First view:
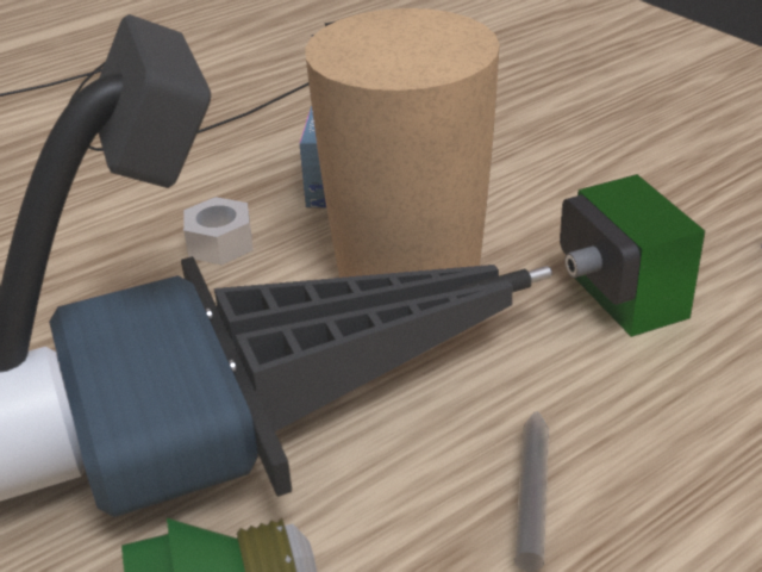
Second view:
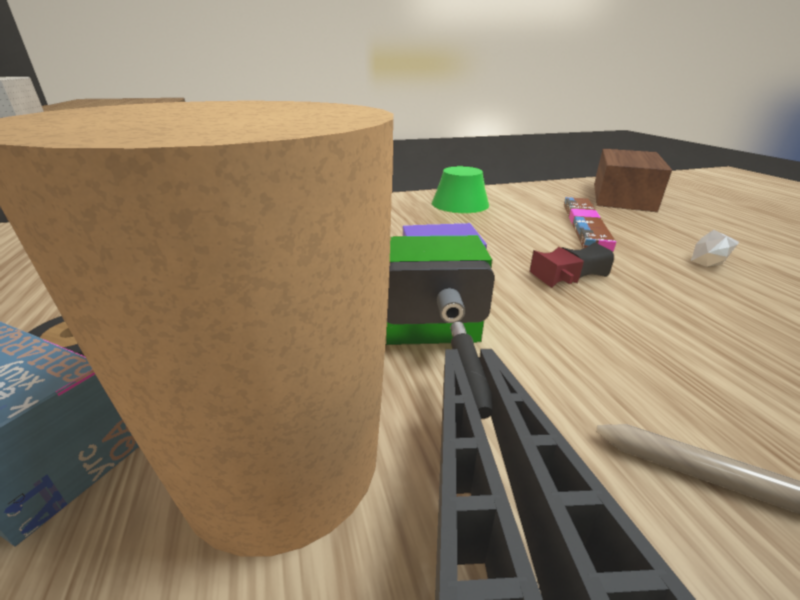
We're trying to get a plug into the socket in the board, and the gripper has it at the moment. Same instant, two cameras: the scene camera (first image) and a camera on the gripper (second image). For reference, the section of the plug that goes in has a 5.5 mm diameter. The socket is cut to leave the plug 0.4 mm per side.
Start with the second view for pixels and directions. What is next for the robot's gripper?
It's lined up and straight, so push it straight in.
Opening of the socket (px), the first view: (571, 265)
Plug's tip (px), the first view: (549, 271)
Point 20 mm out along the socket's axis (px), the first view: (530, 277)
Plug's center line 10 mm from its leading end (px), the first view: (529, 277)
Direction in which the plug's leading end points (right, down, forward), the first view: [0.93, -0.26, 0.28]
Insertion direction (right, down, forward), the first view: [0.93, -0.26, 0.28]
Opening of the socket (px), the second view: (452, 312)
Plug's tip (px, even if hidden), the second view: (456, 326)
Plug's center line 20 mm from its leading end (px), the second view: (466, 356)
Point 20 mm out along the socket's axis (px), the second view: (461, 339)
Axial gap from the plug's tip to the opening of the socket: 11 mm
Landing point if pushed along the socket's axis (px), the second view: (452, 312)
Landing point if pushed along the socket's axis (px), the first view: (571, 265)
